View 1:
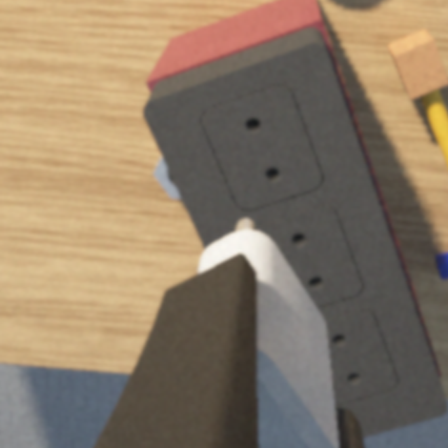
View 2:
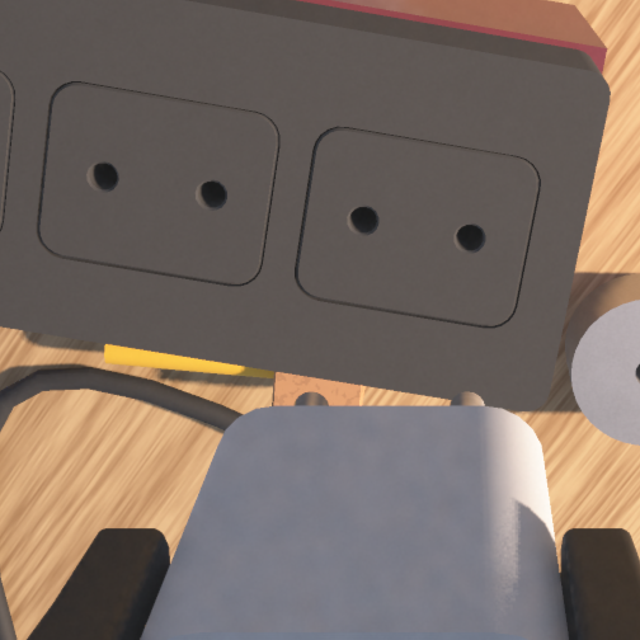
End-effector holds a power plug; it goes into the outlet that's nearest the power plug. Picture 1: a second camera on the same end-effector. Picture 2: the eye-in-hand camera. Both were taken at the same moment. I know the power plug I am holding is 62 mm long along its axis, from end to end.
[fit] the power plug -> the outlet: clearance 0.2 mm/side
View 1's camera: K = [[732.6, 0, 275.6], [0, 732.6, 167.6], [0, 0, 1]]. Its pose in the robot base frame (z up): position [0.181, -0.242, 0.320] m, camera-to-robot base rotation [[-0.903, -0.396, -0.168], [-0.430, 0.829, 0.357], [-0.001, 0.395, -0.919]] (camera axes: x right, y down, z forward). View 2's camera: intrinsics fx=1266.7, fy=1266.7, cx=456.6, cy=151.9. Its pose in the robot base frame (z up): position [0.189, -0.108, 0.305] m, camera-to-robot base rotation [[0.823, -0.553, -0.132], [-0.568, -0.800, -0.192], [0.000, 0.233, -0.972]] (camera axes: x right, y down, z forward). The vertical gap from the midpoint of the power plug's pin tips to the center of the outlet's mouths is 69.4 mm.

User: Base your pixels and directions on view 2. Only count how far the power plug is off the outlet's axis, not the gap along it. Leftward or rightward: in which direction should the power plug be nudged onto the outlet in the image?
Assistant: Rightward
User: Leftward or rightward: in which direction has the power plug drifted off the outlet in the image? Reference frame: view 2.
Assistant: Leftward
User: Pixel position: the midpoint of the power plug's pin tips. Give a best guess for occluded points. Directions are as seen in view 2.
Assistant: (389,406)
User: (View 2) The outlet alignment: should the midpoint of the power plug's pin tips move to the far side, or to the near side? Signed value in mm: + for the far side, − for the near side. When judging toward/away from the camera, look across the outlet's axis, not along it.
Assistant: -1.6
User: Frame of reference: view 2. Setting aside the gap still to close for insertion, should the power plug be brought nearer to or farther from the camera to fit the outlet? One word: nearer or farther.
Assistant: nearer
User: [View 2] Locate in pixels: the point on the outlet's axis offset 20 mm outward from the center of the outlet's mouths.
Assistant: (412,265)
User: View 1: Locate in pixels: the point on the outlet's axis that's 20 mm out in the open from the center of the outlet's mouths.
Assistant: (262,174)
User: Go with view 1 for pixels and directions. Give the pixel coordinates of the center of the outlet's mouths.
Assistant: (263,150)
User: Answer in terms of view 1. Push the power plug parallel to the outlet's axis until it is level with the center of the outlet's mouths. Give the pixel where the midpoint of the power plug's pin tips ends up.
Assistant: (268,151)
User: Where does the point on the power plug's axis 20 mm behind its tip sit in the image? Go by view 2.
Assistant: (379,486)
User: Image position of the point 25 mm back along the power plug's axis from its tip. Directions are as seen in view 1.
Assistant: (264,313)
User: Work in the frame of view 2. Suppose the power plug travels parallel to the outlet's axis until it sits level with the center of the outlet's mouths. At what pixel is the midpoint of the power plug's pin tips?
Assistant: (410,237)
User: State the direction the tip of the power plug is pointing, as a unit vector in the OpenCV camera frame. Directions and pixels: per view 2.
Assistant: [0.00, -0.23, 0.97]
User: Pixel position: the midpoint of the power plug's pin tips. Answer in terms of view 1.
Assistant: (265,255)
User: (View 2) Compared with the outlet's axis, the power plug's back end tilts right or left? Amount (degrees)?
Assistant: 0 degrees
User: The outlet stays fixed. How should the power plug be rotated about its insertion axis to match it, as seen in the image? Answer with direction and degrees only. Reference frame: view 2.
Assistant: clockwise 10 degrees
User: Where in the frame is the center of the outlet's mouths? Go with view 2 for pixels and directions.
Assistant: (416,229)
